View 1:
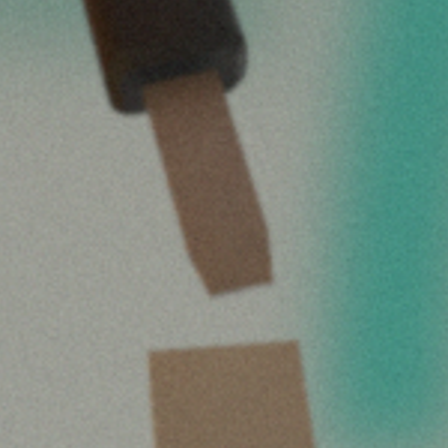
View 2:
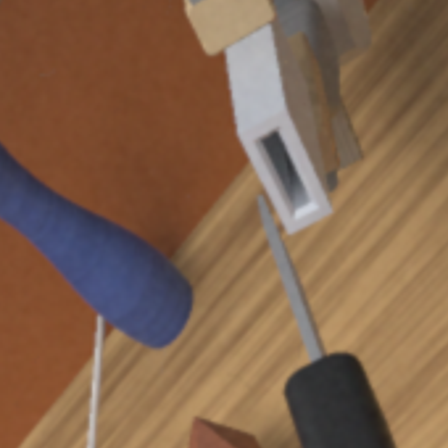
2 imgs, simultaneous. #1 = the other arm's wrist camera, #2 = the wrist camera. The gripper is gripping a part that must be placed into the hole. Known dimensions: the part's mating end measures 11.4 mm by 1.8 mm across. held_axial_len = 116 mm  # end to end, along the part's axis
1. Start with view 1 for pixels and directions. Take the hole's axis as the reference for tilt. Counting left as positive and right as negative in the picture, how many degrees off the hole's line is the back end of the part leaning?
8°
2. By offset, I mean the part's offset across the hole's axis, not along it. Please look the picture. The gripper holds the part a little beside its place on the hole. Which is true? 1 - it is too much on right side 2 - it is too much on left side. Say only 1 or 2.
1
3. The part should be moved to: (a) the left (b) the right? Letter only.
a
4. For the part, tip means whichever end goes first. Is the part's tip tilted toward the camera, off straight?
No.
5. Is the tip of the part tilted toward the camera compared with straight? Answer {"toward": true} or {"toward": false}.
{"toward": false}
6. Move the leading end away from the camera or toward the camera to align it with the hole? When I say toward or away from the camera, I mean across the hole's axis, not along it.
toward
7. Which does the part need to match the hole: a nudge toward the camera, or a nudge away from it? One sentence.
It needs a nudge toward the camera.
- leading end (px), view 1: x=242, y=291
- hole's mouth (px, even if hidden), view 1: x=221, y=369
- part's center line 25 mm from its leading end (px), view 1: x=200, y=152
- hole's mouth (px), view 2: x=287, y=175
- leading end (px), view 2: x=270, y=218
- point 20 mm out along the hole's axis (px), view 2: x=301, y=250
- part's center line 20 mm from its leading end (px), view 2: x=302, y=309
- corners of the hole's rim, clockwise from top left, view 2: x=261, y=143, x=278, y=133, x=312, y=205, x=295, y=214
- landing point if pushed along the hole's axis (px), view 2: x=260, y=159
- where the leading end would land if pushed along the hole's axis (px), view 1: x=254, y=382
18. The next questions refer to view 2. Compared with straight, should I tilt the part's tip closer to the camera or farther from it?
Farther from the camera.
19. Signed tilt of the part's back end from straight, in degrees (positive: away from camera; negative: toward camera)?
+6°
